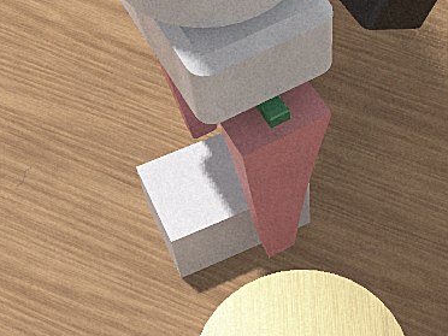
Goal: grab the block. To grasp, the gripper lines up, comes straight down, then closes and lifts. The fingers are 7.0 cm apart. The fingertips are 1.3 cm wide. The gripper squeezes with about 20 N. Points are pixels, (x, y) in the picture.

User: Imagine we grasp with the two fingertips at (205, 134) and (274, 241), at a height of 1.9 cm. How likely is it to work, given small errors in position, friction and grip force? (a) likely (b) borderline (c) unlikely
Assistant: a
